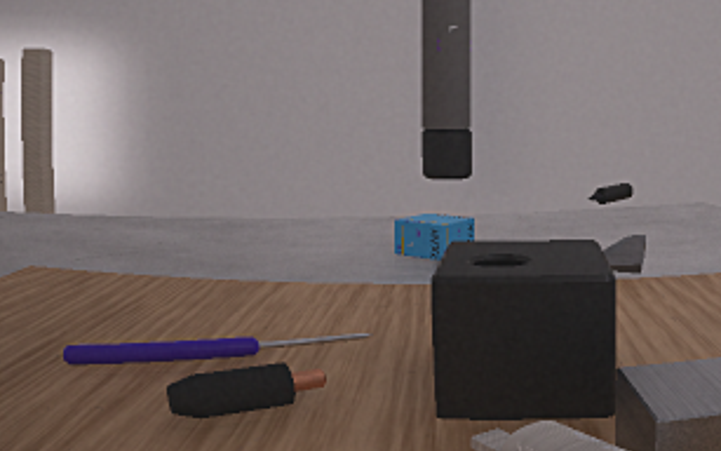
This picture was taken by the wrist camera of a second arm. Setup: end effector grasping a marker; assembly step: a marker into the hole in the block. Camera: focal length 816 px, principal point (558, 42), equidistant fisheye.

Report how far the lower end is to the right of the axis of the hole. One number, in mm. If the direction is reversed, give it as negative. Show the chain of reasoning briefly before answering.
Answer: Lower end at (447, 177), hole at (499, 260)
Gap along the axis ≈ 23.1 mm
Pushed straight in, it lands at (448, 260)
Its miss has a component of 50.3 px to the left
Scale that way ≈ 3.61 px/mm
Offset = 50.3 / 3.61 = 13.9 mm
Final answer: -13.9
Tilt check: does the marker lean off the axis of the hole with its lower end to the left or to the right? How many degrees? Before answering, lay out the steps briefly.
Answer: Lower end at (447, 177)
30 mm back along its center line: (446, 68)
If it were straight, that would be at (446, 68)
The difference has a component of 0.0 px to the right
At about 3.64 px/mm, that's 0.0 / 3.64 = 0.0 mm
Its rear end leans asin(0.0 / 30) = 0° that way
Final answer: 0°
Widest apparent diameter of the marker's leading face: 42 px
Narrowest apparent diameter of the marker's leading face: 4 px
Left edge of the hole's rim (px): (471, 260)
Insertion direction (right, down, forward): [0.01, 1.00, -0.06]
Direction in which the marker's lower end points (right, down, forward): [0.01, 1.00, -0.06]
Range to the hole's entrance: 22.8 cm
